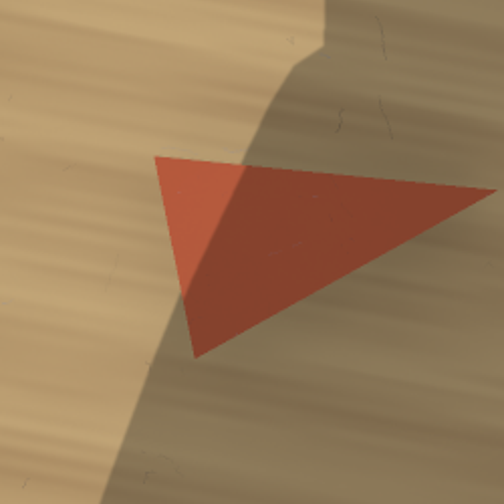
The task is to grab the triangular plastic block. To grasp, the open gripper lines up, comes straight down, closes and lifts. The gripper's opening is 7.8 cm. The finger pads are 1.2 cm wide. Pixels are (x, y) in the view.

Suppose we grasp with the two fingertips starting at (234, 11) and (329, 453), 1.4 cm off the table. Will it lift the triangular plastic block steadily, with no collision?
Yes.
